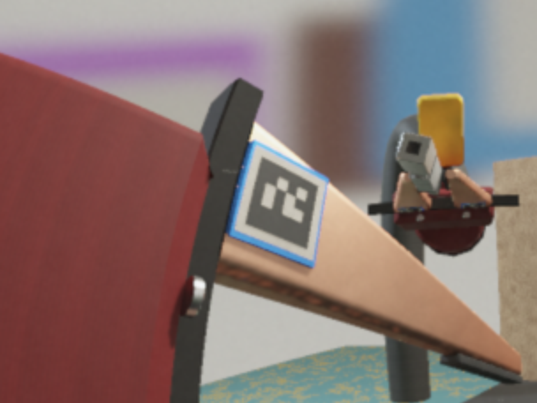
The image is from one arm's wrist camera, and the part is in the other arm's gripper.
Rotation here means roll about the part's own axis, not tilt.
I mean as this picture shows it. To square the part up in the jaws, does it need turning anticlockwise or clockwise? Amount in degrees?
Anticlockwise, 18°
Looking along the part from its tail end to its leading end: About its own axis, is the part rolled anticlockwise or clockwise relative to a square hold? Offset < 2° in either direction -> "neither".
Anticlockwise
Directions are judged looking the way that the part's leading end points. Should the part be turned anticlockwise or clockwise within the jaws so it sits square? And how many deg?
Clockwise, 18°
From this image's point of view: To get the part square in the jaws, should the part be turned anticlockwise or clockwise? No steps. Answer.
Anticlockwise
